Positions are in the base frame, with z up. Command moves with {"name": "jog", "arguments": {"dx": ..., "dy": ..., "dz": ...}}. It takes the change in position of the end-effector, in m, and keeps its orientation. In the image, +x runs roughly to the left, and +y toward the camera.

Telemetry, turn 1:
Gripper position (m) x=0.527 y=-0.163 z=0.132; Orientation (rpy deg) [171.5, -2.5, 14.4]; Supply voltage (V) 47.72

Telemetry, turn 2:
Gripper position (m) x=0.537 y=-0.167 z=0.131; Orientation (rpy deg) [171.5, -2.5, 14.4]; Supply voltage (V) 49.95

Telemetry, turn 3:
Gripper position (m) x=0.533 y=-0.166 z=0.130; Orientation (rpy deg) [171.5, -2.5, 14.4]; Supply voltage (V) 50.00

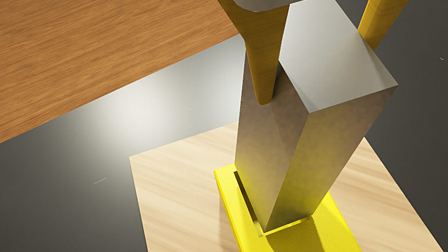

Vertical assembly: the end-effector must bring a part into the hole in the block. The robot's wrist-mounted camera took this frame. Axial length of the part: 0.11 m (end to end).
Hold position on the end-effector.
{"name": "jog", "arguments": {"dx": 0.000, "dy": 0.000, "dz": 0.000}}
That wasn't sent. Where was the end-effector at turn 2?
x=0.537 y=-0.167 z=0.131
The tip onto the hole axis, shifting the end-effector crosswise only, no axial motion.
{"name": "jog", "arguments": {"dx": 0.001, "dy": 0.000, "dz": 0.000}}
